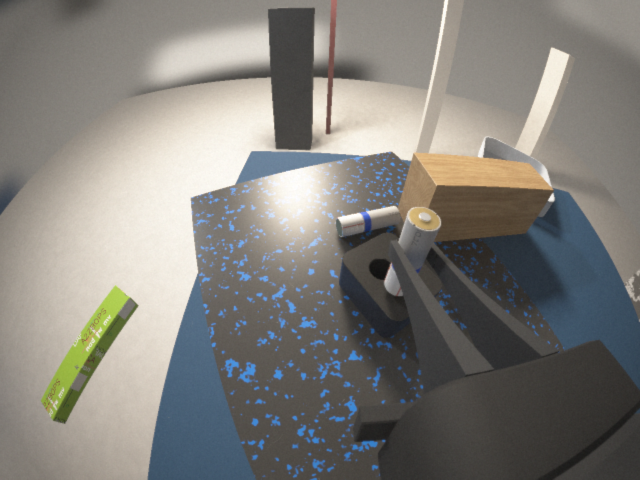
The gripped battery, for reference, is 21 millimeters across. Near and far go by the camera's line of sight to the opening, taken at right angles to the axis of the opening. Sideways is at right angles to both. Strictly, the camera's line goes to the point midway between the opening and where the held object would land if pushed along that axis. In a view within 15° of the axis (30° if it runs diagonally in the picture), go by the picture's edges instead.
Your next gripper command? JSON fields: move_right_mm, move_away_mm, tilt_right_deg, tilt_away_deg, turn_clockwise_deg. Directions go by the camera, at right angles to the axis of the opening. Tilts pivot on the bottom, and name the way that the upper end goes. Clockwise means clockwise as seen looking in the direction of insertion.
{"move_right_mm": -16.5, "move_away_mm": 12.8, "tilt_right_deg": 1, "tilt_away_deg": -1, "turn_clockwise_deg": 0}
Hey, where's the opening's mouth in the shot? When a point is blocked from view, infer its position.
(382, 268)
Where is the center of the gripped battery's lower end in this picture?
(397, 284)
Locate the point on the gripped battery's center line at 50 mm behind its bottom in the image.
(415, 241)
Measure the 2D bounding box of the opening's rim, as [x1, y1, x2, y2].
[369, 258, 394, 279]
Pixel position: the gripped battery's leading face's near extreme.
(393, 295)
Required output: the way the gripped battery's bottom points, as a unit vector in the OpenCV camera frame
[-0.01, 0.67, 0.74]
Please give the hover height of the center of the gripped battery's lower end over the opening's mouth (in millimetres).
6 mm
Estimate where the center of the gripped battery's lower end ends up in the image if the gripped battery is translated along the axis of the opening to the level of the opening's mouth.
(395, 288)
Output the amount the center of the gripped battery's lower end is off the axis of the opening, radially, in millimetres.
21 mm
